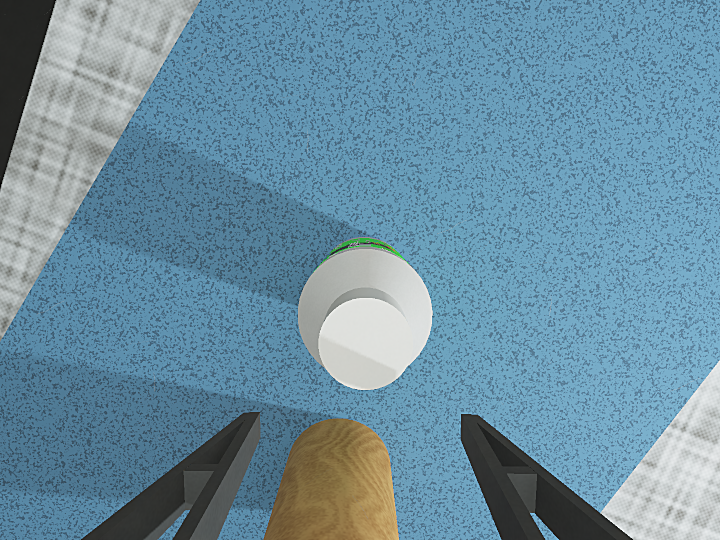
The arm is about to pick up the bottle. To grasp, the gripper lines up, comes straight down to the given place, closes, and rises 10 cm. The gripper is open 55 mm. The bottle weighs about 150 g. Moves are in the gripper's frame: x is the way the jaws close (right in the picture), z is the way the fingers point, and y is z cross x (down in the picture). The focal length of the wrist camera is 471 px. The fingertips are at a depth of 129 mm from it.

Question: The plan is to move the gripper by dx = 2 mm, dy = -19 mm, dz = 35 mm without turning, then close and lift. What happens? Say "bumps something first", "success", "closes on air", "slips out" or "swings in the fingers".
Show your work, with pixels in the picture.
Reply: Open fingertips: [285, 325] and [445, 326]
Their height above the table: 106 mm
Way in: clear.
The fingers overlap it by 23 mm from their tips.
Width at the pads: 29 mm
Once gripped, the pads press on it about 35° from head-on.
Weight: about 150 g
Center of mass: [364, 299], 0 mm horizontally from the middle of where it's gripped
The pads can hold that.
Answer: success
